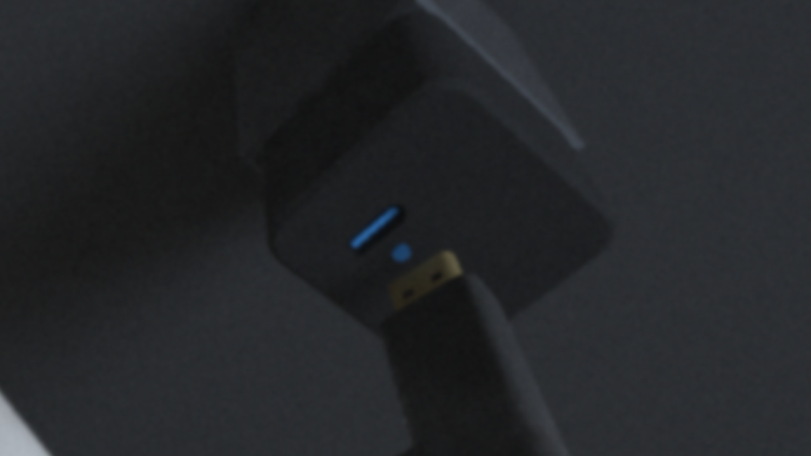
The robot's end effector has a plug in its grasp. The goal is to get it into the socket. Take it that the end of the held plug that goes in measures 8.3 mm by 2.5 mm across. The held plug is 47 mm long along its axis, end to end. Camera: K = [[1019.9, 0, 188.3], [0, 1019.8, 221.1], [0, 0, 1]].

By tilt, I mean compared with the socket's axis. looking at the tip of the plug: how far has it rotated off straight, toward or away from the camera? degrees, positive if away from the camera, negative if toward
-5°
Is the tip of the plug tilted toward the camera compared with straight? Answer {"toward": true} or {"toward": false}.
{"toward": true}
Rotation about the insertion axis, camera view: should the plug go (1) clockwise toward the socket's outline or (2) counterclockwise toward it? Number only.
2
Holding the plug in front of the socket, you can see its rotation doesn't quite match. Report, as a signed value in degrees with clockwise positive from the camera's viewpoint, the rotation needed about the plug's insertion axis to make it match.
-9 degrees
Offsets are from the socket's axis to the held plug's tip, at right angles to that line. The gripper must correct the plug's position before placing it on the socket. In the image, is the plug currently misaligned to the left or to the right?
To the right
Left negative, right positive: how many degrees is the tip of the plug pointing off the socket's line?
-3°
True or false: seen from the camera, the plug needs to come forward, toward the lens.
True
